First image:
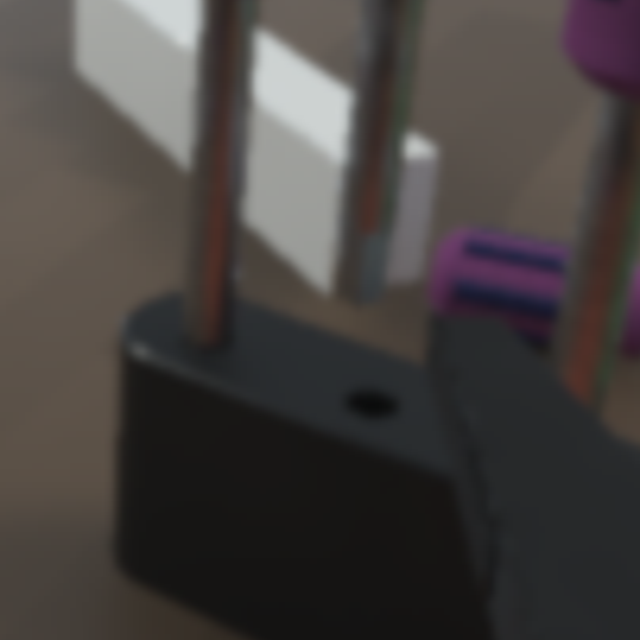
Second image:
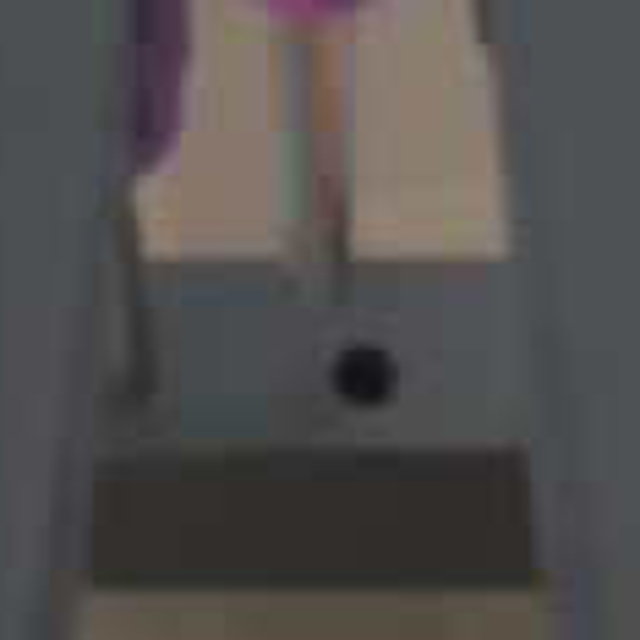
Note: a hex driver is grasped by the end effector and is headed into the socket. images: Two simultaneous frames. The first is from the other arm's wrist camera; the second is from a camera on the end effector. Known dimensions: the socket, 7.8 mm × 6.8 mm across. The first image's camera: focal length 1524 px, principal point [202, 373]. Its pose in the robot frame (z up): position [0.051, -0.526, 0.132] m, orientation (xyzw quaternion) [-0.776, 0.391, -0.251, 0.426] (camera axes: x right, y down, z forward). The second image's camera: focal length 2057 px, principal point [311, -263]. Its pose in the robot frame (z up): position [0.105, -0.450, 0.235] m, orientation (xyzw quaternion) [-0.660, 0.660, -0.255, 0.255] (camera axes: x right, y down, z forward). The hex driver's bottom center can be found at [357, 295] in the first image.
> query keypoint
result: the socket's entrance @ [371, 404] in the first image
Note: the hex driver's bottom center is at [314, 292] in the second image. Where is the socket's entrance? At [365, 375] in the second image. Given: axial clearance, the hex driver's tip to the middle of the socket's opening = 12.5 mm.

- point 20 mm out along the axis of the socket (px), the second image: [369, 284]
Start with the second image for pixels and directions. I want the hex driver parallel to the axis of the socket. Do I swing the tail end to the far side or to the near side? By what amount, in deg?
near side, 1°
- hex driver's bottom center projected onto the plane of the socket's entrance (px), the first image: [347, 380]
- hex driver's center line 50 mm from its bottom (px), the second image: [312, 1]
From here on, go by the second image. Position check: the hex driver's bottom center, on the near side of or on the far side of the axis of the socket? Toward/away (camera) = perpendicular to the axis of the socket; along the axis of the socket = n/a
far side
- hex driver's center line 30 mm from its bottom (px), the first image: [386, 62]
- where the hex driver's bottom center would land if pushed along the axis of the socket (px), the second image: [314, 348]
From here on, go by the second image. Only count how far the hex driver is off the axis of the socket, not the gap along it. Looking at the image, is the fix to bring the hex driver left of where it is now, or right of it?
The fix is to bring it right.
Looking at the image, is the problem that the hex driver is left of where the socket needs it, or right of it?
It's left of it.
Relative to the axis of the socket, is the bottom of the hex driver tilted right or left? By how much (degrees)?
0°
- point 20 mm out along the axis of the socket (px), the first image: [390, 261]
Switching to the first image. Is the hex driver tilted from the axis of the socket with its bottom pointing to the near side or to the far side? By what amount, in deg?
near side, 1°
